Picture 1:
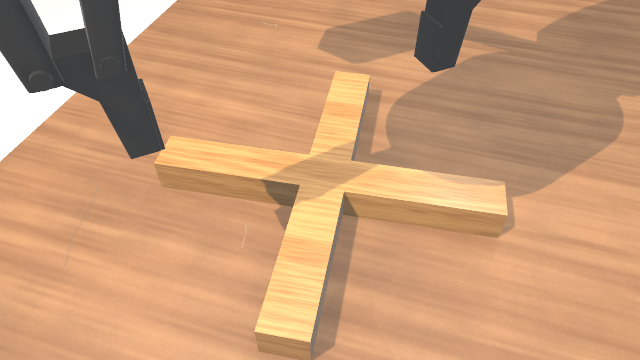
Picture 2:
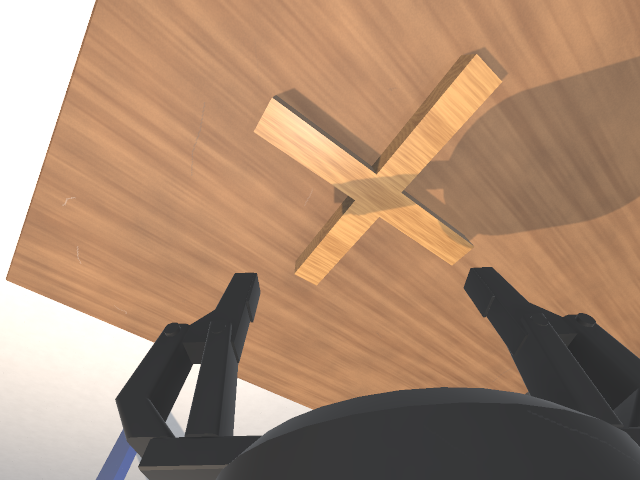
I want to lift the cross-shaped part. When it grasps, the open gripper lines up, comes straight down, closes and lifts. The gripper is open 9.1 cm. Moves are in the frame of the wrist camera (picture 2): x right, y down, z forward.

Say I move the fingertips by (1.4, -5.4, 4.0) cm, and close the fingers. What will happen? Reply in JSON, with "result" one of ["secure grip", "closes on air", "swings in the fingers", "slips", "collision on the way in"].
{"result": "secure grip"}

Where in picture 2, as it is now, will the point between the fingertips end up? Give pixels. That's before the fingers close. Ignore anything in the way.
(375, 177)

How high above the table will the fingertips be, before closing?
0.8 cm

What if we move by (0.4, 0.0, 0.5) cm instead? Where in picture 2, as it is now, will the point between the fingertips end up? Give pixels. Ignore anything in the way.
(369, 278)

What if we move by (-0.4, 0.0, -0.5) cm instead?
(354, 282)

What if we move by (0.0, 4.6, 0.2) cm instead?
(362, 383)

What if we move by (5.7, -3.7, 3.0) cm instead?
(458, 203)

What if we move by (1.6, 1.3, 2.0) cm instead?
(387, 299)

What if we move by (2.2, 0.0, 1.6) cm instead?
(402, 275)

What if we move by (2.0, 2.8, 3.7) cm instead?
(386, 319)

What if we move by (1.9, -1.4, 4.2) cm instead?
(383, 246)
